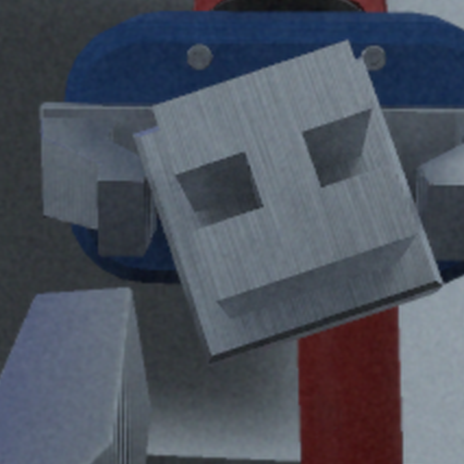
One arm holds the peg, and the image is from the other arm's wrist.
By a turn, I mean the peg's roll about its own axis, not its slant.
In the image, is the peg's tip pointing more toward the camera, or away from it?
Toward
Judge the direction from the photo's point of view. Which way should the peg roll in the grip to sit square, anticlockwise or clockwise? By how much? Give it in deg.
Clockwise, 19°
